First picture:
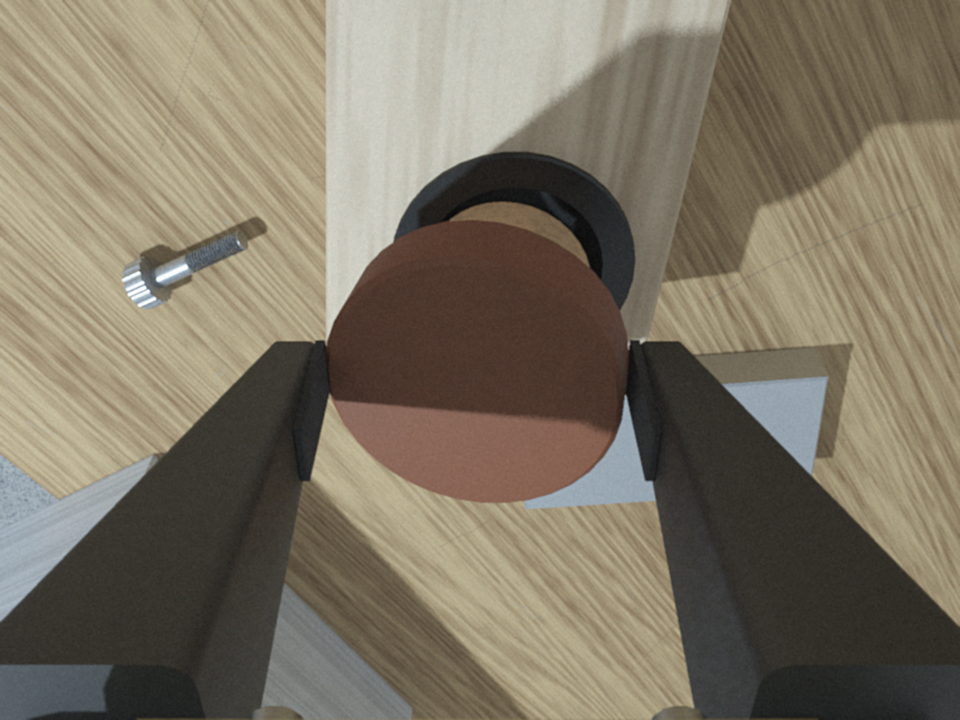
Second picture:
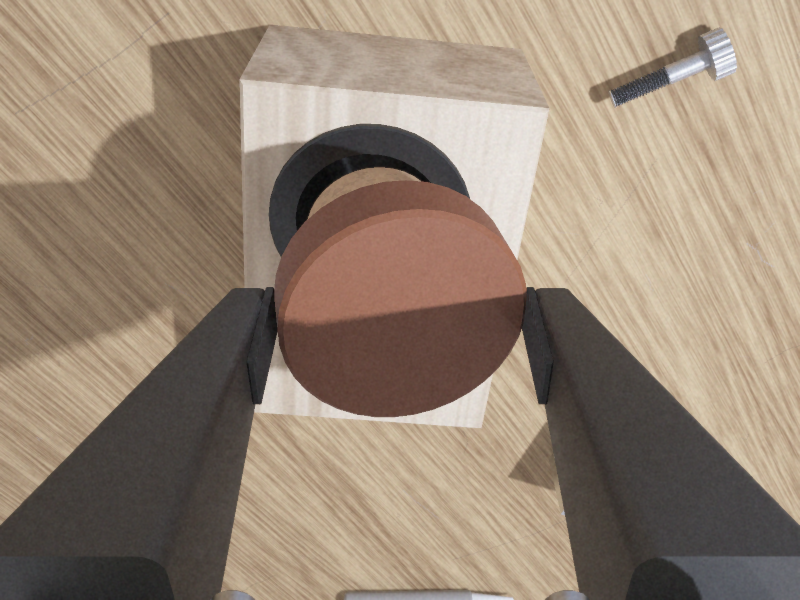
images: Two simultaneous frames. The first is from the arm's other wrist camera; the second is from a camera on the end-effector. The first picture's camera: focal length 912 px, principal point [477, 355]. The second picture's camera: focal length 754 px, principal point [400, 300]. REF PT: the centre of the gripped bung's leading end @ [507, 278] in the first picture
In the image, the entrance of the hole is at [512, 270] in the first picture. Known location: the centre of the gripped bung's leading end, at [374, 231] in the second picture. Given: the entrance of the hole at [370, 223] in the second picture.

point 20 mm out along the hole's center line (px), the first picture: [516, 329]
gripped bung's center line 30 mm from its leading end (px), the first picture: [477, 371]
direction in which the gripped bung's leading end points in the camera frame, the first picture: [0.19, -0.56, 0.81]
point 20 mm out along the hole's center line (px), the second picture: [367, 270]
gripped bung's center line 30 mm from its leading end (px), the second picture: [400, 306]
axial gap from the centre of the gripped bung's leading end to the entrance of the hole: 3.0 mm
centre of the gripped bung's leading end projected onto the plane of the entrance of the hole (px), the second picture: [375, 224]
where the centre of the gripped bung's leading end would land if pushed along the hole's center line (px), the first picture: [507, 269]
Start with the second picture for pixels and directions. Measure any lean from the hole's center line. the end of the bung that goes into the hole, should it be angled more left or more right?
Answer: right
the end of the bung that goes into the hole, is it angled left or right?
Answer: left
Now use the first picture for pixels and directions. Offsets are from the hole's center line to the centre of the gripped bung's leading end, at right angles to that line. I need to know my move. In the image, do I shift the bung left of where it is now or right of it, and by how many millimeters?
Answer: Right of it, 1.0 mm
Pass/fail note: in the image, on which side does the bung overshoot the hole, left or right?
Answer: Left
